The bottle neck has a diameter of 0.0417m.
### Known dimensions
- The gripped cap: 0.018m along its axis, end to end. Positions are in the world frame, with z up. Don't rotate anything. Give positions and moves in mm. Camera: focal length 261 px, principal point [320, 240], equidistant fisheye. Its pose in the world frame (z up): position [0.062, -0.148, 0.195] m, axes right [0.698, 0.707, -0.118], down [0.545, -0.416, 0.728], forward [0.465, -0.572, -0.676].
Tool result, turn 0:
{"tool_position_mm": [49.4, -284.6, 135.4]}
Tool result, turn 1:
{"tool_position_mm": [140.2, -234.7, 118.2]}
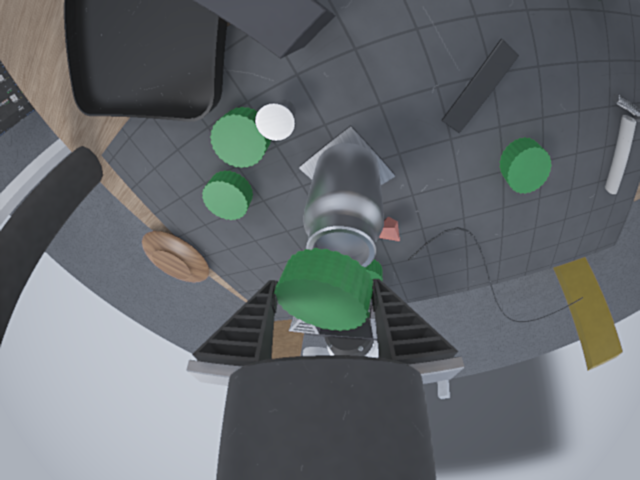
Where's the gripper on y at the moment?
-234.7

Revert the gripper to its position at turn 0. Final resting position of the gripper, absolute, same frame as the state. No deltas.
[49.4, -284.6, 135.4]

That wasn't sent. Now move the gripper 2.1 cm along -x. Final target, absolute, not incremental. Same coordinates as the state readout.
[119.2, -234.7, 118.2]

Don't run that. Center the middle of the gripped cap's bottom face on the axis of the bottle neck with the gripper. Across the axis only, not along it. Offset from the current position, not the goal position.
[5.5, 1.8, 0.0]
